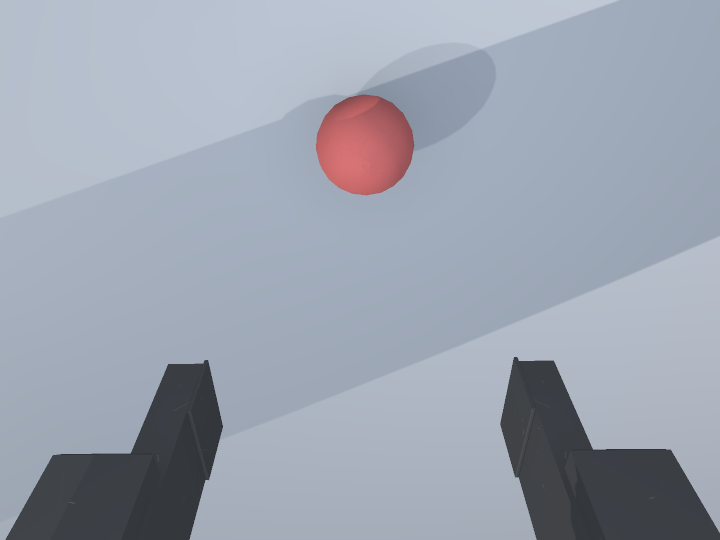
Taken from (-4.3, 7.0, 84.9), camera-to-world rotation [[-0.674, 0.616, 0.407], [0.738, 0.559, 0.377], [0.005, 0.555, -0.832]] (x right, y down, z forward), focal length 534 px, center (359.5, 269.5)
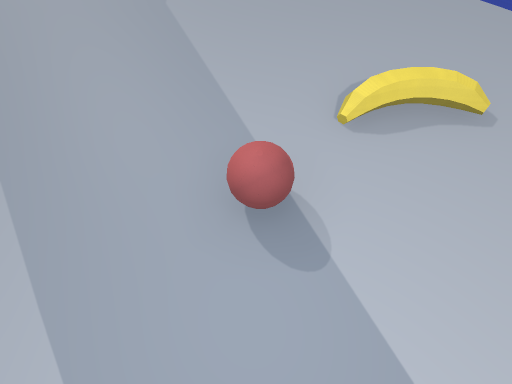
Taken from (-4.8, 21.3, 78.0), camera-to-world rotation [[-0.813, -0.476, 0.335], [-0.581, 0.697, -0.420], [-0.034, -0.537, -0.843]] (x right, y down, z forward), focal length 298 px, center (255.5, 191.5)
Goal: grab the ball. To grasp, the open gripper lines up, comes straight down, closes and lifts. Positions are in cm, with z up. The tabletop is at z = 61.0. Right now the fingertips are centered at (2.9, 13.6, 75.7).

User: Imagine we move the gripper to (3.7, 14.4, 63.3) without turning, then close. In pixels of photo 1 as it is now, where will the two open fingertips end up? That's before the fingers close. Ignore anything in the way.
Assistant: (281, 204) and (439, 203)

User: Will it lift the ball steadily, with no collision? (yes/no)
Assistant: no

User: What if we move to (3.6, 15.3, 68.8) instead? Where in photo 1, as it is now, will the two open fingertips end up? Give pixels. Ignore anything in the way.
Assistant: (283, 285) and (475, 283)

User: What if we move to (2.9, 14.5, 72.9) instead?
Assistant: (263, 336) and (503, 334)

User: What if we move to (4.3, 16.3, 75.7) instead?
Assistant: (268, 466) and (527, 464)
